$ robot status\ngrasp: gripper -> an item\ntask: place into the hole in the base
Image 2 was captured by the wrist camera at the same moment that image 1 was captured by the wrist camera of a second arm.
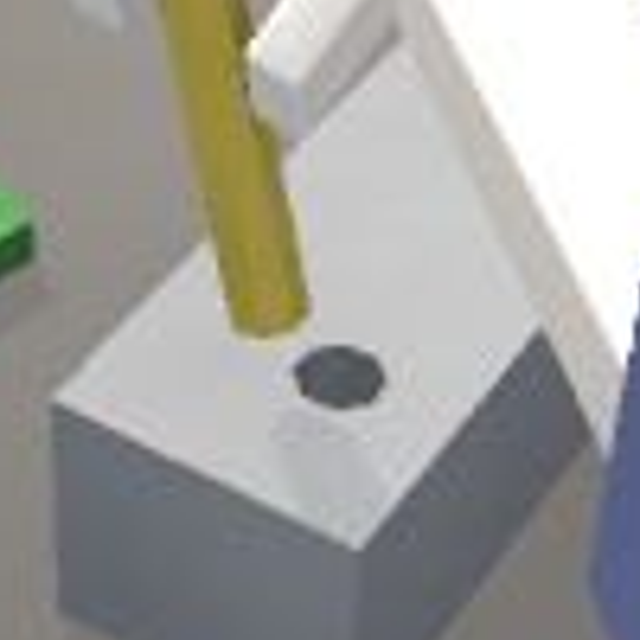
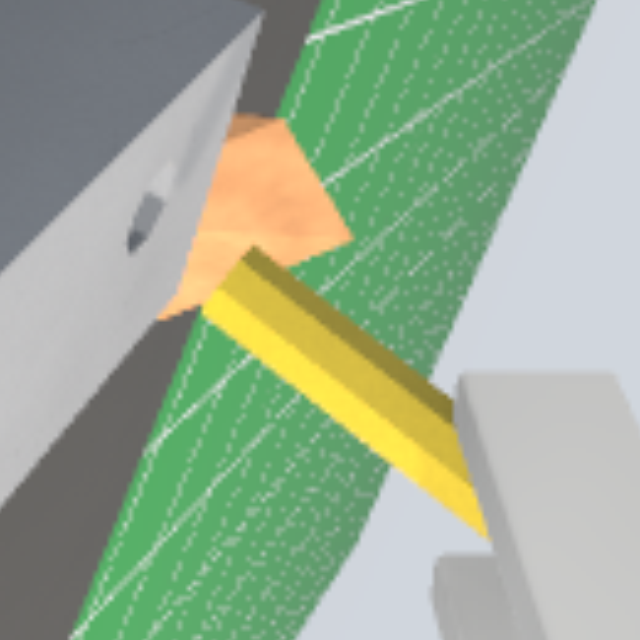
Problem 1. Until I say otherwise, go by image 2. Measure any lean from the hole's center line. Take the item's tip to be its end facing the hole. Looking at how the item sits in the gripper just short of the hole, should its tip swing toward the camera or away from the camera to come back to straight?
Its tip should swing 7° away from the camera.
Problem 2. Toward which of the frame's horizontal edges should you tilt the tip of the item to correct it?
Toward the bottom edge
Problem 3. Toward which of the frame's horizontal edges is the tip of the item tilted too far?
Toward the top edge
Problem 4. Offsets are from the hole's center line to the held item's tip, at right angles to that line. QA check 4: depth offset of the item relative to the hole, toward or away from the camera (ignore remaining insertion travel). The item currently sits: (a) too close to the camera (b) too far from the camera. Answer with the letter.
b
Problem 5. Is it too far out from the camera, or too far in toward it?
Too far out from the camera, 6.2 mm.
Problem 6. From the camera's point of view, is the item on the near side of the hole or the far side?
The far side.
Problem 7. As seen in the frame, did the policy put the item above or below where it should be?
Below
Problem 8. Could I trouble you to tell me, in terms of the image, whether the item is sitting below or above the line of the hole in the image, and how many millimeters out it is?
Below, 2.8 mm
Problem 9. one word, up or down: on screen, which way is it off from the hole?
down
